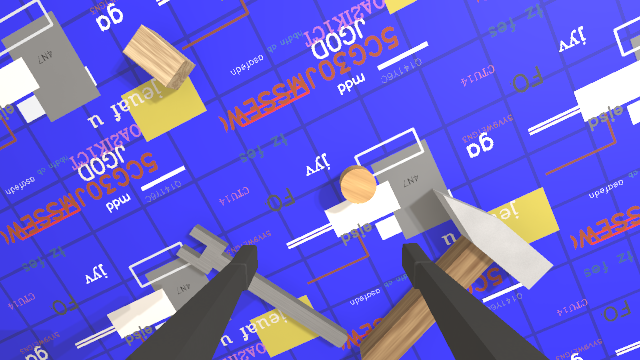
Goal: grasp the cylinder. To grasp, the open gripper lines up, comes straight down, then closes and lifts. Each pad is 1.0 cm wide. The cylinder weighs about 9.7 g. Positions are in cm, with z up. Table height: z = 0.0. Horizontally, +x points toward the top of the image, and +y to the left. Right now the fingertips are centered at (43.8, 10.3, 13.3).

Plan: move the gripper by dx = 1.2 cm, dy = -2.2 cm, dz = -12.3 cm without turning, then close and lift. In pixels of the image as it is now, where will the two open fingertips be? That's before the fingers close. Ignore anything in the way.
(311, 188) and (395, 186)

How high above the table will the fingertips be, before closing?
1.0 cm

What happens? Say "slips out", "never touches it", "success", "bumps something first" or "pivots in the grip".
success

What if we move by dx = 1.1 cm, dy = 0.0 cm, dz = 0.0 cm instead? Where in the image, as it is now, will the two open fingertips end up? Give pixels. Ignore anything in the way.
(257, 235) and (402, 233)

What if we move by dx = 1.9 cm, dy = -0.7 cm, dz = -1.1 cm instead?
(273, 213) and (411, 211)

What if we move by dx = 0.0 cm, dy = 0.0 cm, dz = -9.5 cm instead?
(282, 209) and (374, 207)

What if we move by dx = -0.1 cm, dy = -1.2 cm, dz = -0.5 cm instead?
(282, 254) and (422, 252)
